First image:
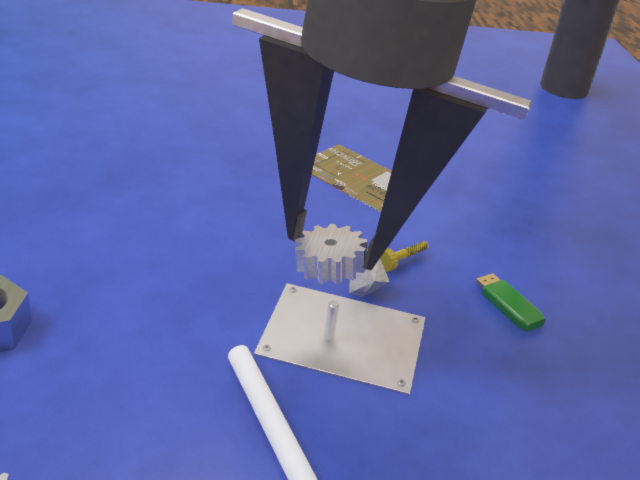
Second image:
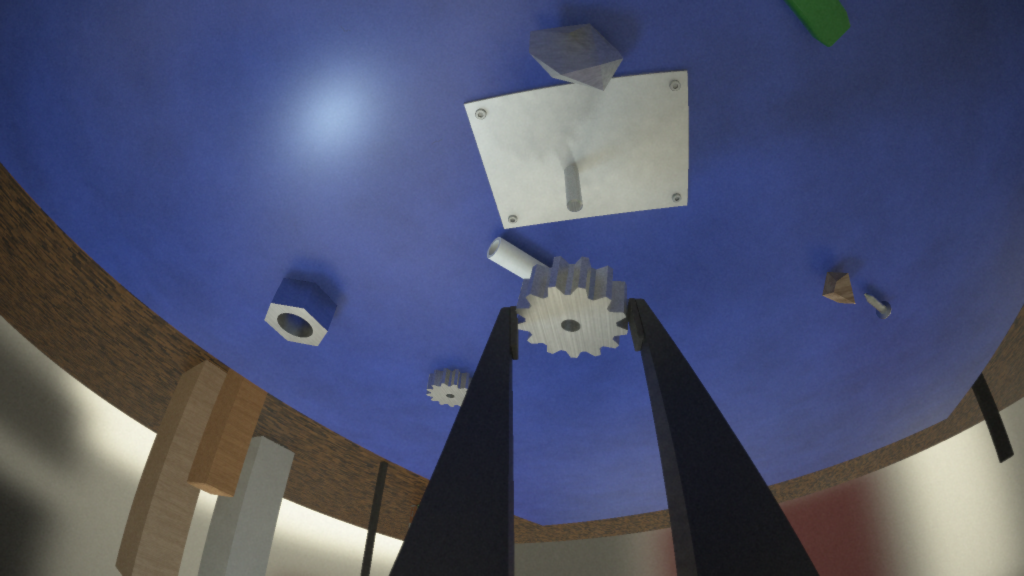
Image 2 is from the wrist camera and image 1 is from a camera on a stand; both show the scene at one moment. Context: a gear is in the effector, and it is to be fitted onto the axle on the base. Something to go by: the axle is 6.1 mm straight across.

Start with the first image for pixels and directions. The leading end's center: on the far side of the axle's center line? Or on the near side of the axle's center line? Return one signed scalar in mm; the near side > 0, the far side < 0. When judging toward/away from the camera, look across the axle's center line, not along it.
10.6
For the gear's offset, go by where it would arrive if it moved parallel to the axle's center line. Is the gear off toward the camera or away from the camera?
toward the camera
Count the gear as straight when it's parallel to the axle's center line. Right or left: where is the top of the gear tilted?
left
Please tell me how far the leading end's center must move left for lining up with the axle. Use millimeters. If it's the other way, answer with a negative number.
-4.6
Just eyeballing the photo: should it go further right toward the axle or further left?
It should go further right.
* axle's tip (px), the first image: (334, 303)
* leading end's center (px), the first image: (331, 264)
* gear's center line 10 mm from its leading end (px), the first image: (331, 247)
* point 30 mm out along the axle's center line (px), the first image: (341, 259)
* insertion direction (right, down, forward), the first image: [-0.11, 0.81, 0.57]
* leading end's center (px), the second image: (575, 295)
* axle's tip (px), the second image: (574, 206)
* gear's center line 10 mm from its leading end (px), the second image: (571, 318)
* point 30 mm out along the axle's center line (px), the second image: (580, 262)
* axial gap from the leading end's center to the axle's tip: 33.7 mm
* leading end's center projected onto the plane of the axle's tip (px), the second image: (570, 230)
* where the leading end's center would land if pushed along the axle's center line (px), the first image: (323, 314)
